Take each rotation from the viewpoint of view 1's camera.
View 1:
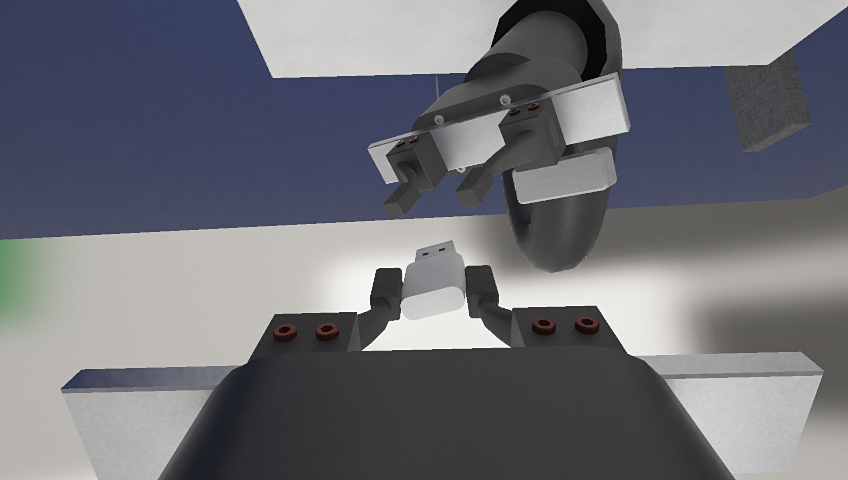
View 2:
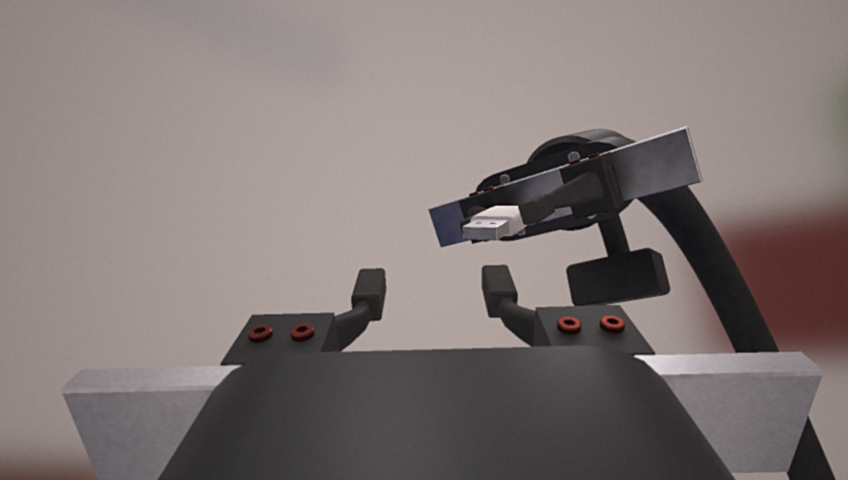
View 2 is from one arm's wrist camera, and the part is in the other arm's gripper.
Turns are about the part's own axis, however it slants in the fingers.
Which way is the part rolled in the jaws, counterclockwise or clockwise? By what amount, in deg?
Counterclockwise, 16°
